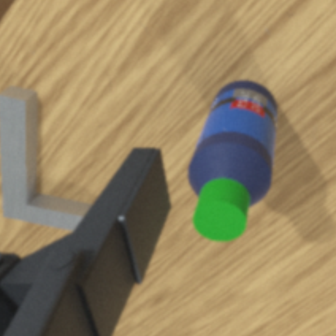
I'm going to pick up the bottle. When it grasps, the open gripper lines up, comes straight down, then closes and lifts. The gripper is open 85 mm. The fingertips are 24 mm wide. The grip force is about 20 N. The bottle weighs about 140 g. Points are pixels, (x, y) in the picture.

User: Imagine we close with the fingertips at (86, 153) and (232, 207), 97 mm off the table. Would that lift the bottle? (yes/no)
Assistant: no
